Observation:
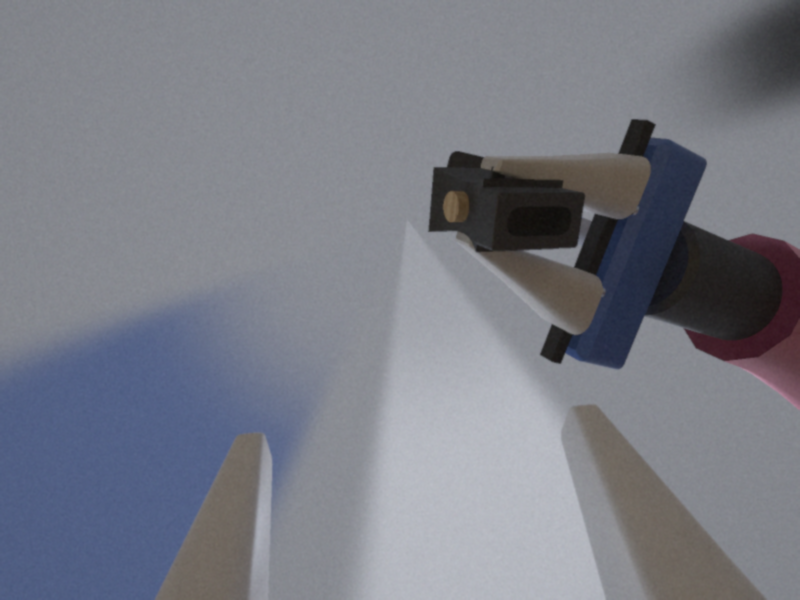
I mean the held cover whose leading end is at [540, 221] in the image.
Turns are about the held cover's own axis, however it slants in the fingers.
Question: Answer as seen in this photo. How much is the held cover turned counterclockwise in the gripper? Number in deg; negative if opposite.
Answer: +17

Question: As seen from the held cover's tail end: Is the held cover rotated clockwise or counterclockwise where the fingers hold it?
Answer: clockwise

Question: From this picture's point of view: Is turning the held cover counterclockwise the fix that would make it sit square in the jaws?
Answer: no
